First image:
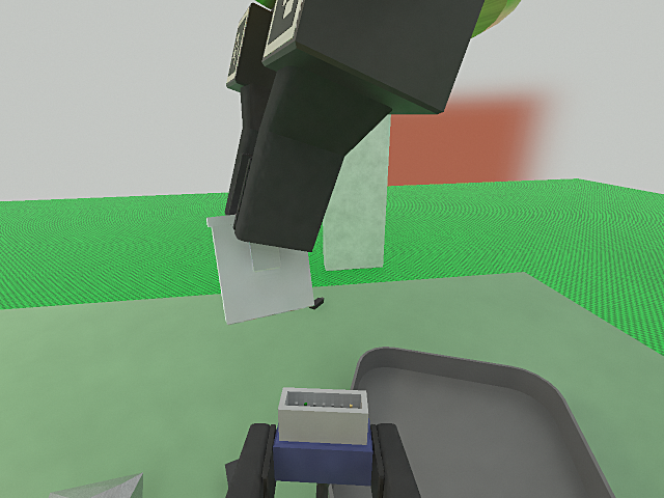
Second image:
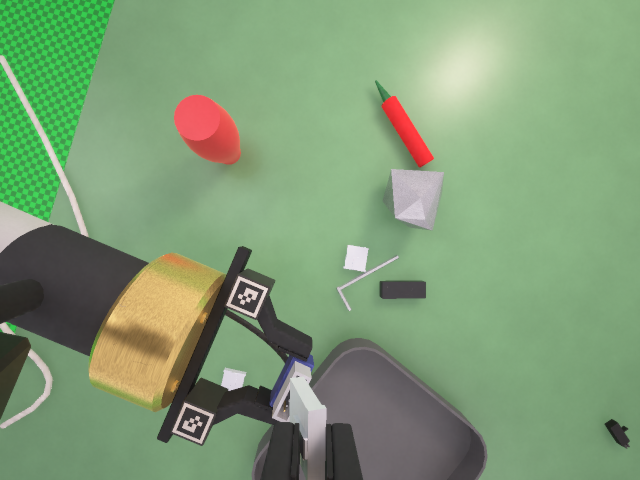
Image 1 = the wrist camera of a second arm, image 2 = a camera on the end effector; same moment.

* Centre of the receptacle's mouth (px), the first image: [323, 399]
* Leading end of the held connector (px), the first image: [270, 313]
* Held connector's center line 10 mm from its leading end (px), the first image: [265, 271]
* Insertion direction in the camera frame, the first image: [0.00, 0.96, 0.30]
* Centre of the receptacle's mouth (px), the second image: [291, 398]
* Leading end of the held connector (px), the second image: [296, 405]
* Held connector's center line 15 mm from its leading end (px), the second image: [308, 429]
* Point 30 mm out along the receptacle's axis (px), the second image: [291, 443]
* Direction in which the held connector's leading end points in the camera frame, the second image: [-0.30, 0.00, 0.95]
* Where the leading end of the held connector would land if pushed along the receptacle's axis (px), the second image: [295, 369]
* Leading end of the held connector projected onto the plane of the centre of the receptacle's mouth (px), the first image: [275, 409]

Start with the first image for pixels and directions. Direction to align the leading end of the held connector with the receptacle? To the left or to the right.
Right

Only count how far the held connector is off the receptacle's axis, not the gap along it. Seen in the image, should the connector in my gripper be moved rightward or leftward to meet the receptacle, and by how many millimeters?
Rightward, 12.9 mm

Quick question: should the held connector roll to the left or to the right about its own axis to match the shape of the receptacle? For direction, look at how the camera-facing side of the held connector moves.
Left

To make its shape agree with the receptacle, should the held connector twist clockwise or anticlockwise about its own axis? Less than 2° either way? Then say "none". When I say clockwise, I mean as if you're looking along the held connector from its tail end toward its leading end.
Clockwise

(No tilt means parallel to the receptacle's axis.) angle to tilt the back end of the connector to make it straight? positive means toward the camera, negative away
+12°

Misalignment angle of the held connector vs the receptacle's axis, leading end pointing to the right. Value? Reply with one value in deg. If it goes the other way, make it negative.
6

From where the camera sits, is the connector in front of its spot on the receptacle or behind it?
in front

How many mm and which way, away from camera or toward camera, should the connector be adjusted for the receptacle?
2.6 mm away from the camera.

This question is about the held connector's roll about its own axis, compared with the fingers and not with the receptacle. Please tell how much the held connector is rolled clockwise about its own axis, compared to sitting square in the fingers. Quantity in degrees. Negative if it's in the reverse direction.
0

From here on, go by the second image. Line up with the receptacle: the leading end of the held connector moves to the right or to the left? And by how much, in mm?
1.7 mm left

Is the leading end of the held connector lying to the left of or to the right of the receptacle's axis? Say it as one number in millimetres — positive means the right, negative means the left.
1.7
